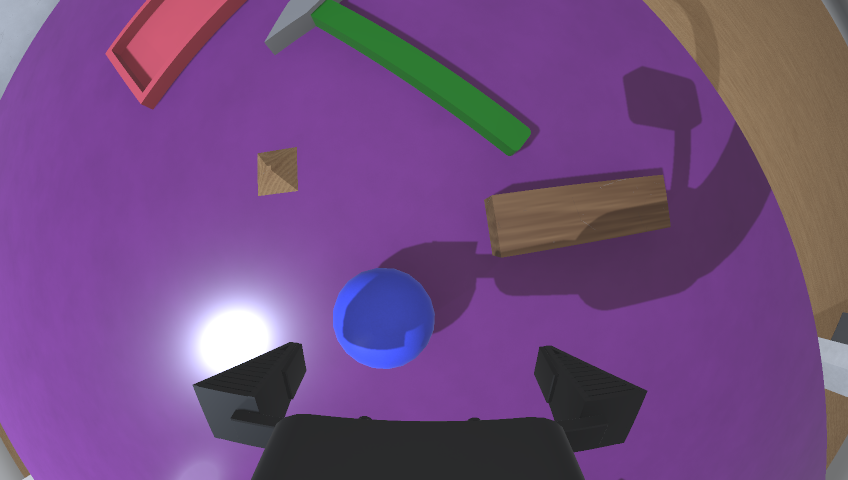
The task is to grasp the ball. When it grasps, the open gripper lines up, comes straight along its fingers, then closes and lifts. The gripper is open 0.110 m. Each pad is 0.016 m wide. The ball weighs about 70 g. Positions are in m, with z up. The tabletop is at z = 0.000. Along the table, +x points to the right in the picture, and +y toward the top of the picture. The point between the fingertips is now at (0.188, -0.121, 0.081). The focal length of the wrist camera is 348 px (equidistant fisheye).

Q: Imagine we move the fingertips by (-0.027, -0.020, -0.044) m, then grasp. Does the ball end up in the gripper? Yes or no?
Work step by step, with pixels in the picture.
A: Open fingertips: (288, 360) and (467, 368)
Their height above the table: 0.037 m
Way in: clear.
The fingers overlap it by 0.010 m from their tips.
They only catch its edge, so the first finger pushes it aside.
Answer: No

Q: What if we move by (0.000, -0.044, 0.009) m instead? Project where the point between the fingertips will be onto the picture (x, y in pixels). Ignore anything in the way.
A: (420, 452)

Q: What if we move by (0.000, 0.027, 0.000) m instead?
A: (420, 305)

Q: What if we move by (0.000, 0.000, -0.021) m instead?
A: (420, 348)

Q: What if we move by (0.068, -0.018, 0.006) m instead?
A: (561, 394)
